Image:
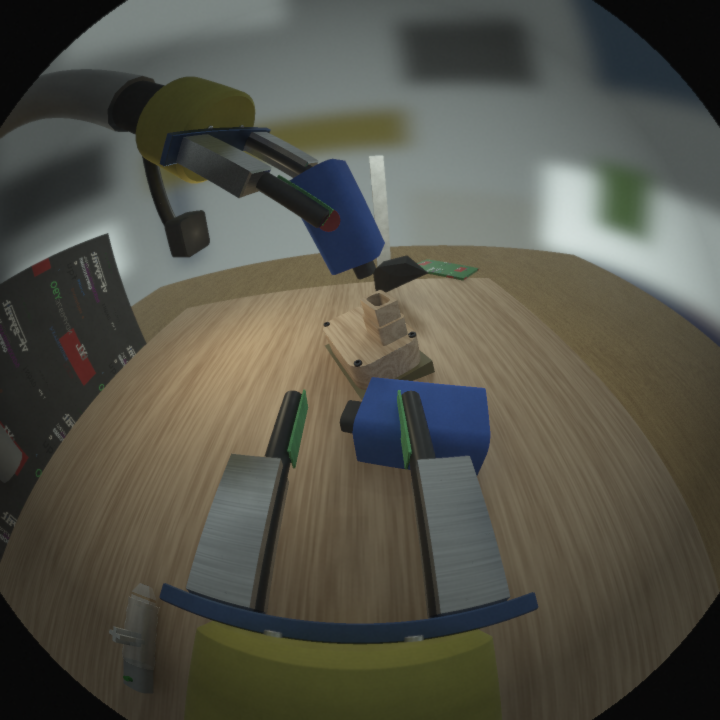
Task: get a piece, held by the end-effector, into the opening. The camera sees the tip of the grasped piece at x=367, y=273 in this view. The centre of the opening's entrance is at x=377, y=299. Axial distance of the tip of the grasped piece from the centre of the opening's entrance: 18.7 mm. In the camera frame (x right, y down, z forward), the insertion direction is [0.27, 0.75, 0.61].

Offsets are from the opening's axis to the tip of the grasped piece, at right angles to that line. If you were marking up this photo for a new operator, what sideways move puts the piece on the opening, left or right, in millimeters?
Right, 2.1 mm
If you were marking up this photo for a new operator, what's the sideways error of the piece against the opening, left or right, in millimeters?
Left, 2.1 mm
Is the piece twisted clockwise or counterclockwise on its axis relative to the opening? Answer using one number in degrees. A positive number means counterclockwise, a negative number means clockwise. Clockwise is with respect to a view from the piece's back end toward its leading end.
-35.2
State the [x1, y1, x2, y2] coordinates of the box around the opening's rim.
[366, 293, 390, 306]
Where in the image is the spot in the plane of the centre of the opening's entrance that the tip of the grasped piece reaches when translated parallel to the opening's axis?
x=374, y=297
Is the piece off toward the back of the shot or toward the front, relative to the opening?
Toward the back
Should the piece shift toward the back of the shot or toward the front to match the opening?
Toward the front
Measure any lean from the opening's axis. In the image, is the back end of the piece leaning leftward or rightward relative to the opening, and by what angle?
Leftward, 8.8°
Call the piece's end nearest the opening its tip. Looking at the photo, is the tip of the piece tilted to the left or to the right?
To the right.
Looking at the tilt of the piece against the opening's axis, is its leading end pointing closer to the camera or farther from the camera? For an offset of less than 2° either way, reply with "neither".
Closer
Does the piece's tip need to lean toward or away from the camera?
It needs to lean away from the camera.
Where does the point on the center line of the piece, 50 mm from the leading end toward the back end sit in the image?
x=333, y=206
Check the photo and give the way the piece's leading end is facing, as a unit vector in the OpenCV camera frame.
[0.42, 0.74, 0.52]
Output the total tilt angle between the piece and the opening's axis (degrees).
9.7°
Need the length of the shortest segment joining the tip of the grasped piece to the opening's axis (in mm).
5.7 mm
